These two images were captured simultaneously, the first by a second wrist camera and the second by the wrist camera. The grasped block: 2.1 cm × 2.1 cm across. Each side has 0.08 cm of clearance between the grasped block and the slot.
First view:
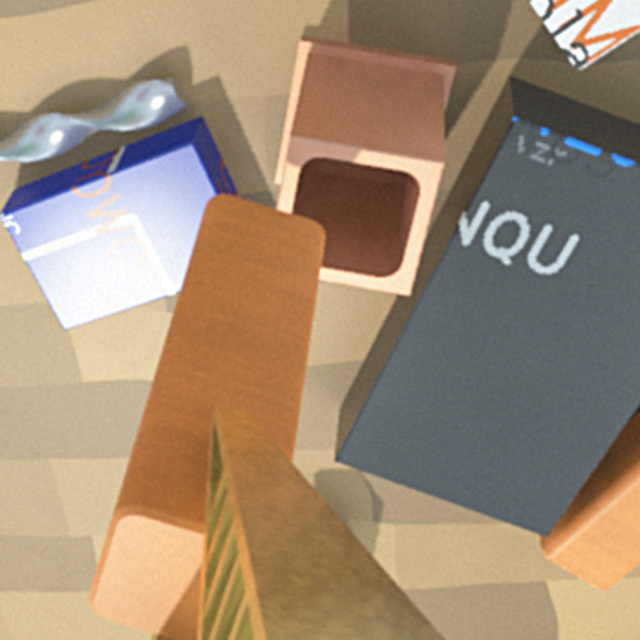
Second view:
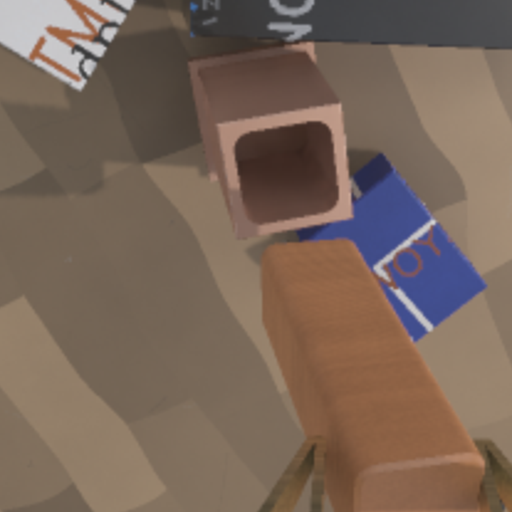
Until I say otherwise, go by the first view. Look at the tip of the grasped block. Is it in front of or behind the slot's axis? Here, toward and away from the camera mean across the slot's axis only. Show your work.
The first view: tip at (253, 256), slot at (351, 219)
The second view: tip at (308, 283), slot at (287, 173)
Let g be the gap along the axis, d the offset away from the first view's camera, and s the offset to the right in the first view
s ≈ -16.1 mm
In the first view it looks 7.8 mm out along the axis: 0.45 g + 0.89 d + 0.06 s = 7.8
In the second view it looks -5.9 mm across the axis (right is positive): 0.97 d + 0.25 s = -5.9
Solving: g = 23.3 mm, d = -1.9 mm
Answer: In front
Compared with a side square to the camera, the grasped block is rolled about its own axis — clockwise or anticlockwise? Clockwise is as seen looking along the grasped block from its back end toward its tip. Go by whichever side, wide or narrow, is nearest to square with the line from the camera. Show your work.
Across its tip, its midline runs from (199, 240) to (307, 272)
Square to the camera, that would run from (198, 244) to (308, 268)
So it's rolled about 5° clockwise
Answer: Clockwise
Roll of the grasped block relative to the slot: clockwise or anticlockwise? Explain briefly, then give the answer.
Across its tip, its midline runs from (199, 240) to (307, 272)
Matched to the slot, that would run from (198, 246) to (308, 266)
So it's rolled about 8° clockwise
Answer: Clockwise
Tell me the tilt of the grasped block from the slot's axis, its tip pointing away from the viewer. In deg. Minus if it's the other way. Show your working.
If it were straight, the grasped block would be seen about 29° from end-on
It's seen about 31° from end-on
Its back end leans 31 - 29 = 2° away from the viewer, so its tip points toward the viewer
Answer: -2
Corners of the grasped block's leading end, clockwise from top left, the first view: (214, 192), (324, 225), (290, 317), (186, 285)
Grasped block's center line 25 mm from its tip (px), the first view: (235, 337)
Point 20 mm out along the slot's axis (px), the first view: (345, 271)
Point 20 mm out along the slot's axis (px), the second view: (303, 208)
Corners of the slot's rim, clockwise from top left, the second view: (231, 135), (330, 117), (340, 210), (246, 227)
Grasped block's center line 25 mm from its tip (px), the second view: (335, 340)
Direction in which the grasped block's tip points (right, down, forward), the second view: [-0.26, -0.54, 0.80]
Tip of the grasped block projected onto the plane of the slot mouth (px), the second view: (290, 238)
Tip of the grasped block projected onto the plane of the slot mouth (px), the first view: (267, 196)
